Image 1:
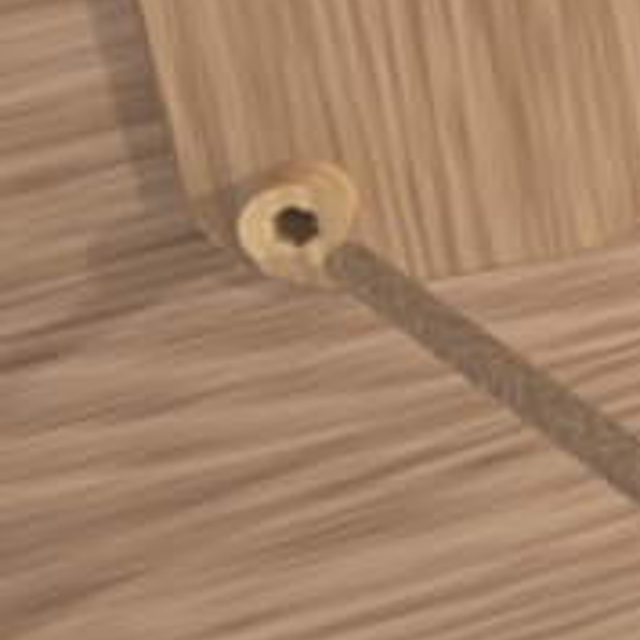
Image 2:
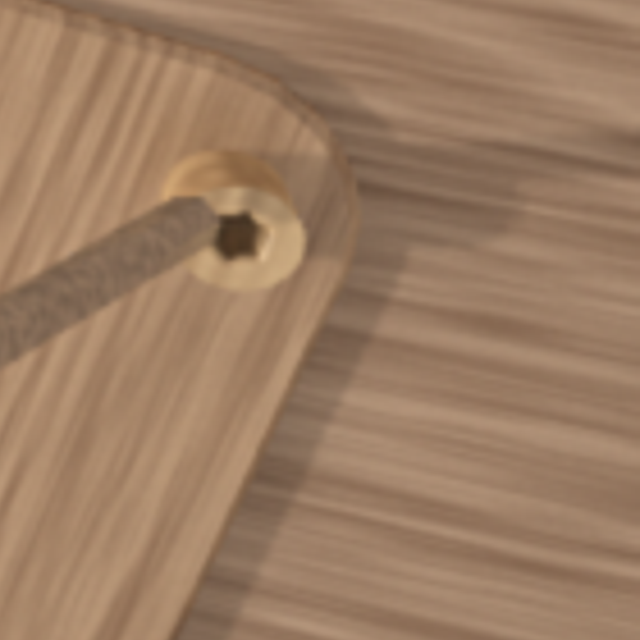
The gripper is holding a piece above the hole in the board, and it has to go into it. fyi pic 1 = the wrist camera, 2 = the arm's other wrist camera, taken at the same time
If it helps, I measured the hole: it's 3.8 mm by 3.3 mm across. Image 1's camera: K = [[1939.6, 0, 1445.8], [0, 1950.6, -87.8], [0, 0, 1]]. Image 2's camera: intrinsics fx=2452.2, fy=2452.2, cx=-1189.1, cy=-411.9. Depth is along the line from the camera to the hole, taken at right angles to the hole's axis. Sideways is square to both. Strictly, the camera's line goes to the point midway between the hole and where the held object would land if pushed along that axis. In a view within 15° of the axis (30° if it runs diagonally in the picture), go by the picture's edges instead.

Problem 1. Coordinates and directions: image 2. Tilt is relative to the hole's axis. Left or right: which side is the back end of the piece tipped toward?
Left
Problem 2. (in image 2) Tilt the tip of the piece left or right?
Left
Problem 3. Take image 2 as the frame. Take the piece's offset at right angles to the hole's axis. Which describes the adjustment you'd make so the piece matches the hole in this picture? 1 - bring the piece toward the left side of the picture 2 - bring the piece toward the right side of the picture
2
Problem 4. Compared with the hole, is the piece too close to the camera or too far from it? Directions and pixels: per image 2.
Too close
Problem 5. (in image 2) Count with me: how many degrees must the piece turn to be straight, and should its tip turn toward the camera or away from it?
19.1 degrees, toward the camera.
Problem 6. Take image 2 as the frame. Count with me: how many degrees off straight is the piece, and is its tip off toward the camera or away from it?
19.1 degrees, away from the camera.
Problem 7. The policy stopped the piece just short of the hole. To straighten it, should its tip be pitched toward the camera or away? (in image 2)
Its tip should be pitched toward the camera.
